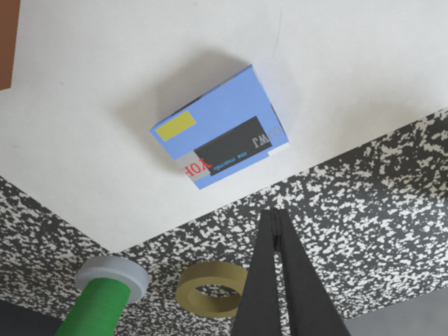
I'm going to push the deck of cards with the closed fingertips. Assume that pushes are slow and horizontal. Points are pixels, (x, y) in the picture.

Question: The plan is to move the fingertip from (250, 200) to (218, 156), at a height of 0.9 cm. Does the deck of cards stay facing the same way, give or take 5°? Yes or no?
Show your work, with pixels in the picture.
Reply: In the picture, it goes mostly up.
The center of mass is at (222, 134).
The push's line passes left of the center of mass.
Pushing up, left of the center of mass, turns it clockwise.
Answer: No
